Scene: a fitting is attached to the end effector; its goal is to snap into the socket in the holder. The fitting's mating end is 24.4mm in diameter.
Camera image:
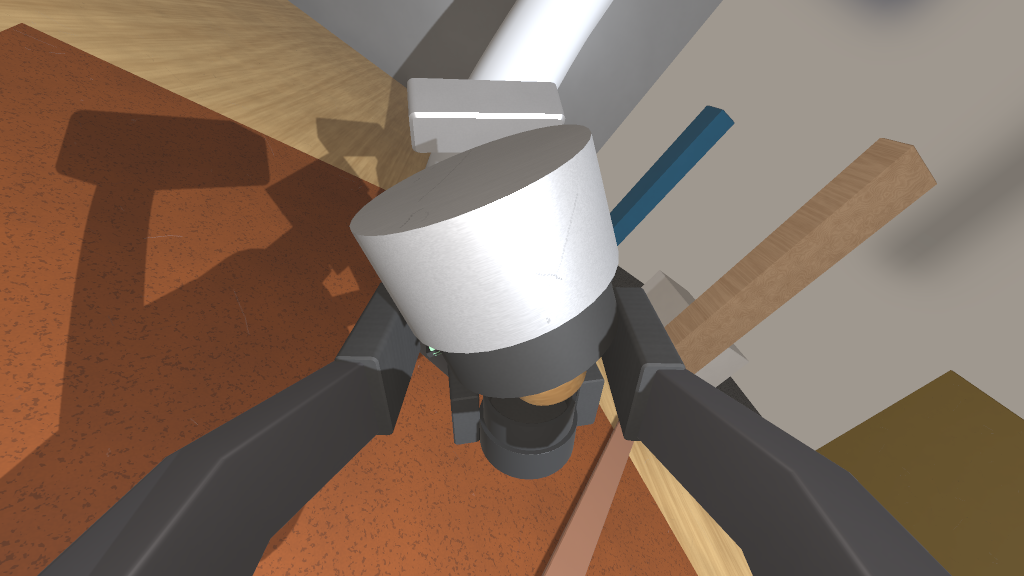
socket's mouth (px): (529, 388)
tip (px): (549, 376)
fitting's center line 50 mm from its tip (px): (494, 240)
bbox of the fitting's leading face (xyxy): [515, 350, 585, 405]
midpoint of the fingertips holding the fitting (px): (511, 320)
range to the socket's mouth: 13.4 cm
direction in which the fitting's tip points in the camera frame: [0.33, 0.81, 0.49]
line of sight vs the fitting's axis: 47°
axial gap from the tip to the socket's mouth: 8 mm
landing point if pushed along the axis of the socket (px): (548, 395)

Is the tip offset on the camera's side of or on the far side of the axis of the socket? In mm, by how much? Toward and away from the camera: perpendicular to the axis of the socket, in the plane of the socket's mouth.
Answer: camera's side, 2 mm

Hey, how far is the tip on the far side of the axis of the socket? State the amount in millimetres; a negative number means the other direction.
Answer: -2

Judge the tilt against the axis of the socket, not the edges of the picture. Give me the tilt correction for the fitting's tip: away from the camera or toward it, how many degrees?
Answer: Toward the camera, 3°

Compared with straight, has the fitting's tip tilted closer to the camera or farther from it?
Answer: Farther from the camera.

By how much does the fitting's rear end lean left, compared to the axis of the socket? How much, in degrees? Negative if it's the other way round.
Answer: 20

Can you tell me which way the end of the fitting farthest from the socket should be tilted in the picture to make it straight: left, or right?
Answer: Right
